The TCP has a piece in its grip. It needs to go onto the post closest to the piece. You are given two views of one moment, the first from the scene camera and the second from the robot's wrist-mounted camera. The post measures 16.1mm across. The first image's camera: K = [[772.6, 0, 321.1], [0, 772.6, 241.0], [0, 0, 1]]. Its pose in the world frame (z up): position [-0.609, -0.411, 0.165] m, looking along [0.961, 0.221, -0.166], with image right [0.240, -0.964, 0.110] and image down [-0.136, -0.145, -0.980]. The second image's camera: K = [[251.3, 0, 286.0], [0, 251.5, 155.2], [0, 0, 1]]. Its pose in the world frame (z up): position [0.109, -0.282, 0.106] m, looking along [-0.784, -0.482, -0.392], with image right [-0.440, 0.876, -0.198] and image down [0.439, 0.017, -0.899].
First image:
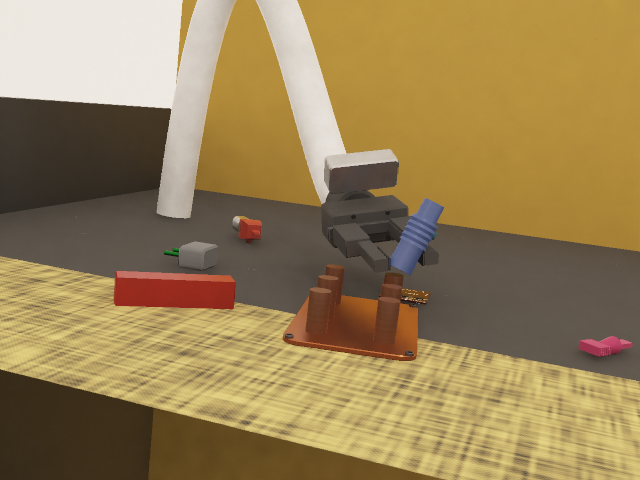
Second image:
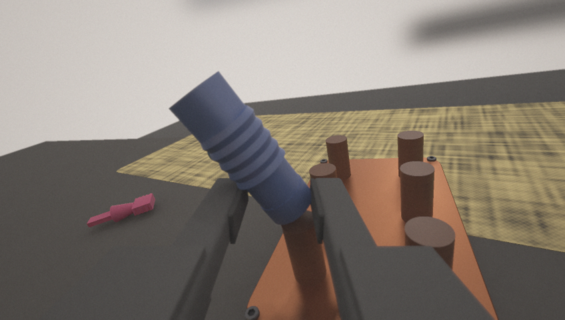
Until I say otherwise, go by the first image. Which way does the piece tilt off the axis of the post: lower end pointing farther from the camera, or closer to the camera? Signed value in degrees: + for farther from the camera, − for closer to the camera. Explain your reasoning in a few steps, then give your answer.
If it were straight, the piece would be seen about 79° from end-on
It's seen about 90° from end-on
Its upper end leans 90 - 79 = 11° farther from the camera, so its lower end points closer to the camera
Final answer: -11
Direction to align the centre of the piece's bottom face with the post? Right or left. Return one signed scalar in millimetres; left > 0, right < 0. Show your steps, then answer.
Lower end at [398, 269], post at [394, 274]
Gap along the axis ≈ 5.5 mm
Pushed straight on, it lands at [398, 275]
Its miss has a component of 3.8 px right
Scale that way ≈ 1.19 px/mm
Offset = 3.8 / 1.19 = 3.2 mm
Final answer: 3.2
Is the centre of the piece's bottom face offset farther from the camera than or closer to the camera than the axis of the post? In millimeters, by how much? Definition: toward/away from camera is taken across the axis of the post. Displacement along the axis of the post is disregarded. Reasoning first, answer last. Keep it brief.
The first image: lower end at [398, 269], post at [394, 274]
The second image: lower end at [292, 205], post at [298, 220]
Let g be the gap along the axis, d the offset away from the first image's camera, and s the offset to the right in the first image
s ≈ 3.2 mm
In the first image it looks 4.6 mm out along the axis: 0.98 g + 0.2 d = 4.6
In the second image it looks 7.3 mm out along the axis: 0.79 g - 0.56 d + 0.26 s = 7.3
Solving: g = 5.5 mm, d = -3.8 mm
Final answer: closer, 3.8 mm
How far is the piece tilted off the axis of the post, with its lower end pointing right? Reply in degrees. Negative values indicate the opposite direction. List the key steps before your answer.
Lower end at [398, 269]
50 mm back along its center line: [426, 217]
If it were straight, that would be at [406, 210]
The difference has a component of 21.2 px right
At about 1.21 px/mm, that's 21.2 / 1.21 = 17.5 mm
Its upper end leans asin(17.5 / 50) = 20° that way, so its lower end points left
Final answer: -20
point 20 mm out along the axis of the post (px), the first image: [397, 251]
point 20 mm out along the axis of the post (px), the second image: [290, 182]
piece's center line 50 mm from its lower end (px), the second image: [218, 118]
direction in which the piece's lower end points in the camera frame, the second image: [0.56, 0.74, 0.38]
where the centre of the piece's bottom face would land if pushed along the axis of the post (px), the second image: [294, 215]
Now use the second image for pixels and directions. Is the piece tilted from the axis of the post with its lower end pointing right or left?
right
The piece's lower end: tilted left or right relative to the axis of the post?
right
